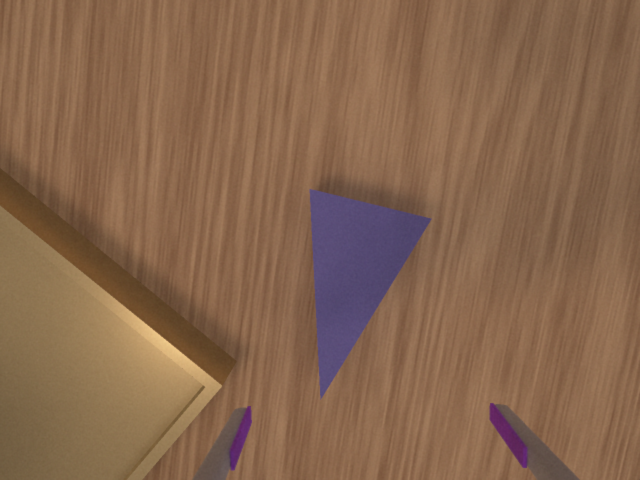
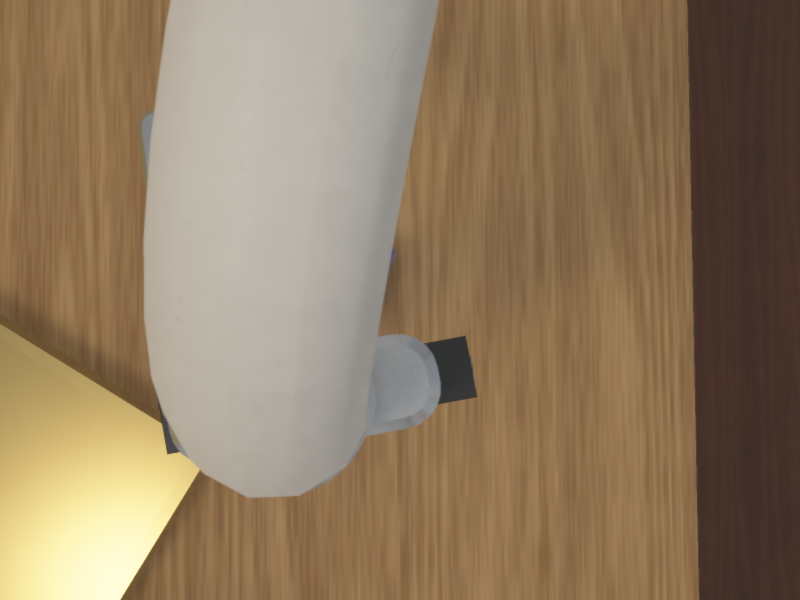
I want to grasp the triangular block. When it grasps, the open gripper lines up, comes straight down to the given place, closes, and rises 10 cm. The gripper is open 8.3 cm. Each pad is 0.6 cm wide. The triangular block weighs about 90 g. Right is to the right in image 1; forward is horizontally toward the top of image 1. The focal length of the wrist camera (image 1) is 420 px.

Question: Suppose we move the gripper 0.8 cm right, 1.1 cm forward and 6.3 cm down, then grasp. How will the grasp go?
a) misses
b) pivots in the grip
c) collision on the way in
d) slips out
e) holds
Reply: a

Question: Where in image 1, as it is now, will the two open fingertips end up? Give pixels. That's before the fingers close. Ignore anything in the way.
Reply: [291, 327] and [460, 324]

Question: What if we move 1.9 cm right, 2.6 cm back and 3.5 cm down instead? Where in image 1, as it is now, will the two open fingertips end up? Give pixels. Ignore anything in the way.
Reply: [311, 430] and [502, 428]

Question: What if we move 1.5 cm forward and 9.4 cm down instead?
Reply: [283, 305] and [429, 301]
